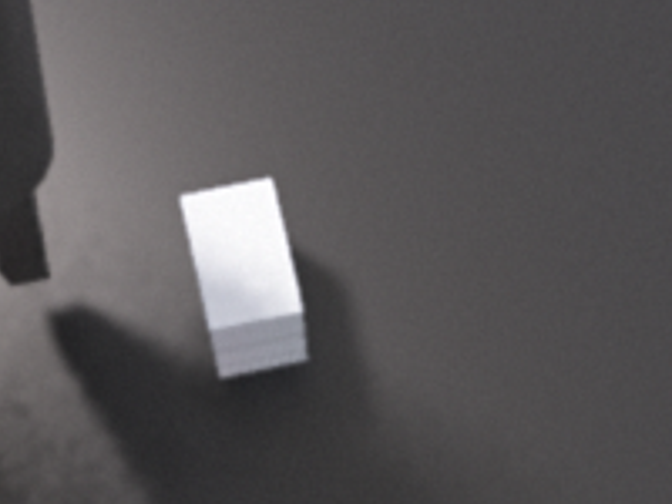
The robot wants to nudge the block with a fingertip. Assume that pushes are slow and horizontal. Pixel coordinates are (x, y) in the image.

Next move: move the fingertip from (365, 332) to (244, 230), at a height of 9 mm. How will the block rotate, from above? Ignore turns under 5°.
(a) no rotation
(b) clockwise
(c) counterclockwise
c
